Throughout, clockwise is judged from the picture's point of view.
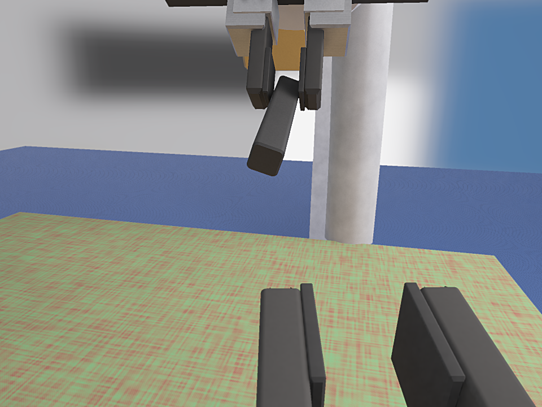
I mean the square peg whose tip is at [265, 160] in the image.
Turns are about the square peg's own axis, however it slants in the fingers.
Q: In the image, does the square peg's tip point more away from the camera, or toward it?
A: toward
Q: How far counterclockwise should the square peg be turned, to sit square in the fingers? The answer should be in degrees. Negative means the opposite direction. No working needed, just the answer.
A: 19
